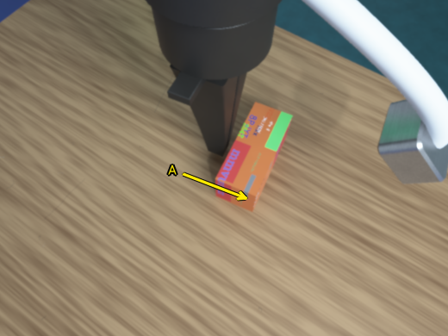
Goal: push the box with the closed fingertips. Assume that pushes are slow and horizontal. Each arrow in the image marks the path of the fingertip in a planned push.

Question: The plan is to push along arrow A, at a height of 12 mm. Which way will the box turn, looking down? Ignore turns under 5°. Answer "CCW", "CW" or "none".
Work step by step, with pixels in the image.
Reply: The push goes from (183, 174) to (245, 198).
In the image, it goes mostly right.
The center of mass is at (253, 156).
The push's line passes below the center of mass.
Pushing right, below the center of mass, turns it counterclockwise.
Answer: CCW
